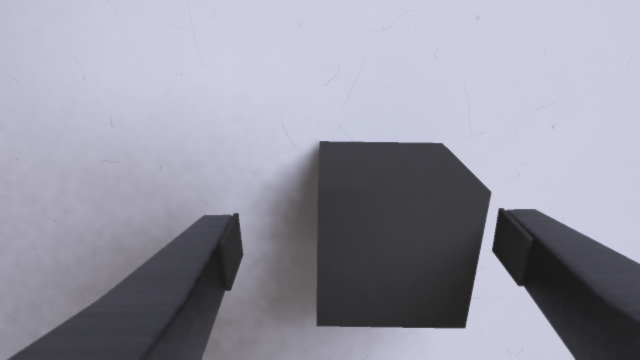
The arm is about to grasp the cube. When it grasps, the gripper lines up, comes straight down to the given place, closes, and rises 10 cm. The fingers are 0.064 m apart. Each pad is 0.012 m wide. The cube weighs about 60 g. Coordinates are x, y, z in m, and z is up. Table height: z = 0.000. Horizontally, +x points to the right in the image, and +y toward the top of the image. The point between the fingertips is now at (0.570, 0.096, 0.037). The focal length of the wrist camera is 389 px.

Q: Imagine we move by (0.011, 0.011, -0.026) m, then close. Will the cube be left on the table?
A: No

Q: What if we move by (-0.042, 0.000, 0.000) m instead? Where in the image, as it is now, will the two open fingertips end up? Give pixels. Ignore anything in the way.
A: (77, 233) and (328, 228)
